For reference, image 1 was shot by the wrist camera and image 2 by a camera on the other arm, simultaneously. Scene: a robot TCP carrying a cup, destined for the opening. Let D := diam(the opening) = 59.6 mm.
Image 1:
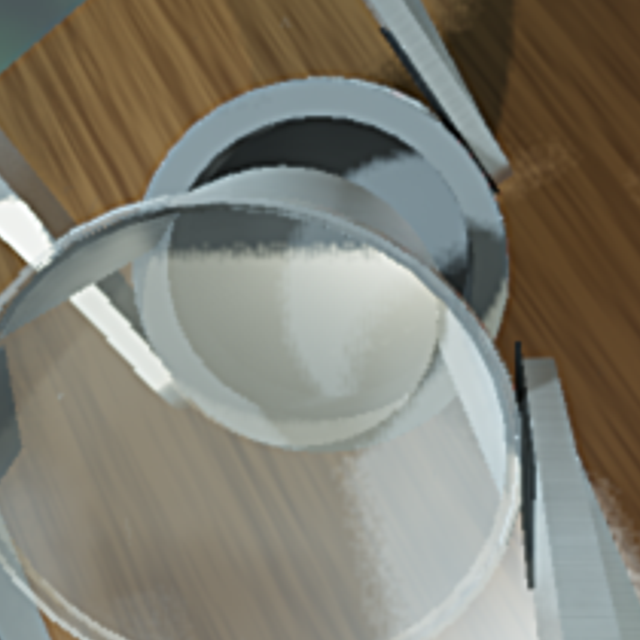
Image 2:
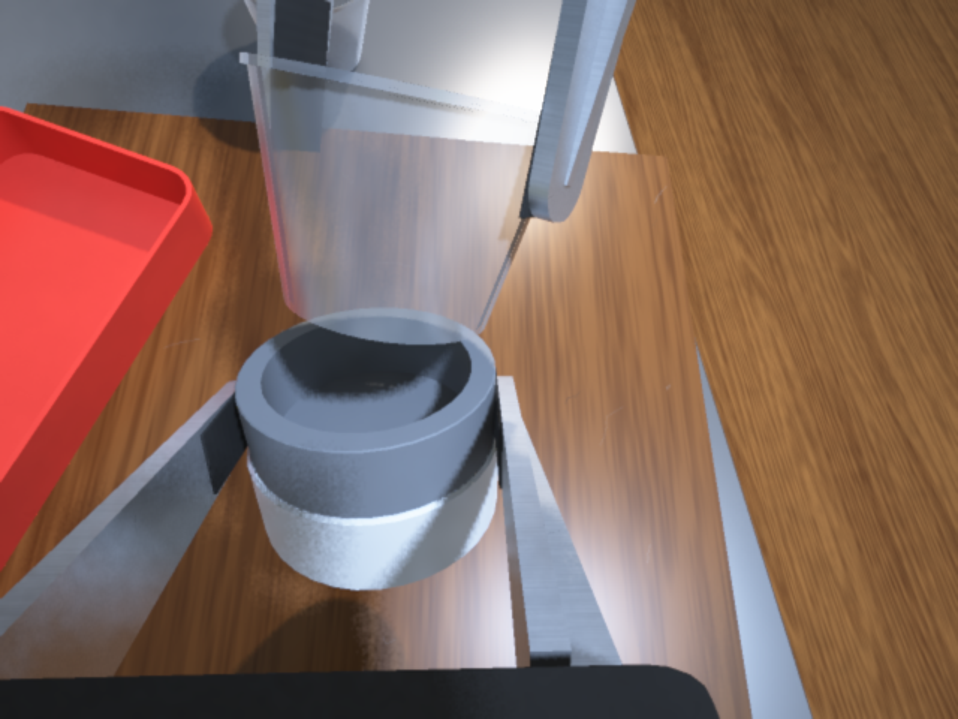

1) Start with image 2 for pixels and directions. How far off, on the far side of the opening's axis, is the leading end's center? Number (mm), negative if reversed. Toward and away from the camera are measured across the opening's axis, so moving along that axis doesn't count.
+1.1
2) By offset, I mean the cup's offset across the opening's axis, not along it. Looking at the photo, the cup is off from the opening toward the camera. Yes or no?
No
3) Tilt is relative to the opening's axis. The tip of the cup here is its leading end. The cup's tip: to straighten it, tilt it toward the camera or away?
Away, by 8°.
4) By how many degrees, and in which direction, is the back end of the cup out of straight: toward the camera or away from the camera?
8°, away from the camera
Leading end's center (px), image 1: [291, 314]
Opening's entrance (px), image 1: [321, 270]
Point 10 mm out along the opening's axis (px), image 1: [318, 276]
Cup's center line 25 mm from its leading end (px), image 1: [272, 374]
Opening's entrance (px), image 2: [368, 366]
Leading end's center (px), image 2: [388, 305]
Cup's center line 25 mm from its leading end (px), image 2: [400, 213]
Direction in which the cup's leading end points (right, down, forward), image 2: [-0.18, 0.91, 0.38]
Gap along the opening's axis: 18.6 mm
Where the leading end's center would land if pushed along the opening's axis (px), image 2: [393, 362]
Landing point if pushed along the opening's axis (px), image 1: [300, 300]
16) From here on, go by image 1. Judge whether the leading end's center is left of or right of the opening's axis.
Left
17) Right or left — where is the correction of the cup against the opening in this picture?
Right
